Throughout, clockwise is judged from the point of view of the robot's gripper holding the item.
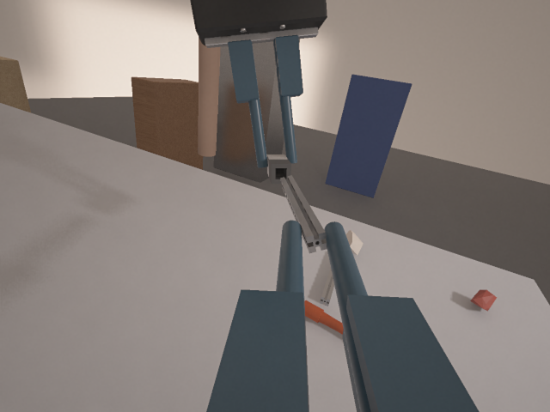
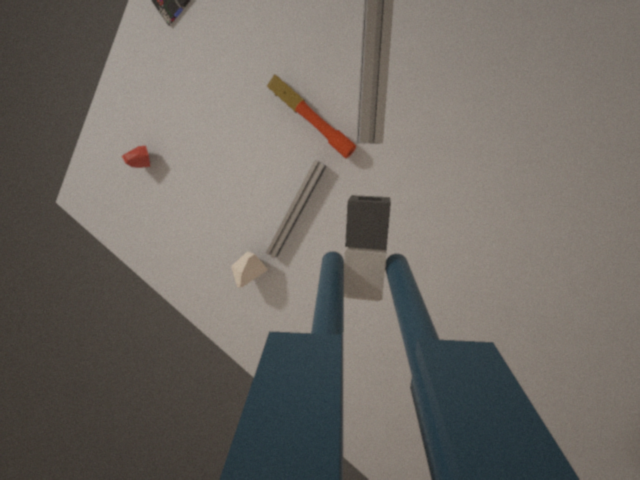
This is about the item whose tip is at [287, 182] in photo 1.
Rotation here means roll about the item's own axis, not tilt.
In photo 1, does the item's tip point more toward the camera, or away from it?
away
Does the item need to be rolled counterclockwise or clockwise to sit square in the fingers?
clockwise
